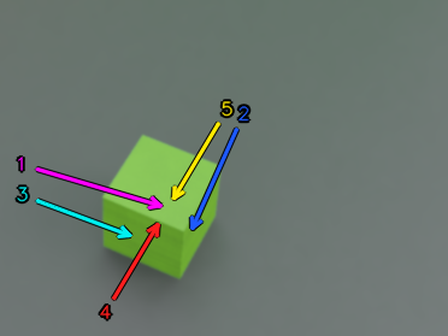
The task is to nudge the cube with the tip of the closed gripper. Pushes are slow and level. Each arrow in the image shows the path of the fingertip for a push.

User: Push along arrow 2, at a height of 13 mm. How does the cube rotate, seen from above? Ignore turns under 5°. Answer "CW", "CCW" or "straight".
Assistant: CW

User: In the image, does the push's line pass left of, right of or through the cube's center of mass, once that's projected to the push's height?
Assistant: Right of it

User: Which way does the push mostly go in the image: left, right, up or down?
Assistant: down

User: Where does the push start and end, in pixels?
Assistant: From (236, 129) to (192, 228)
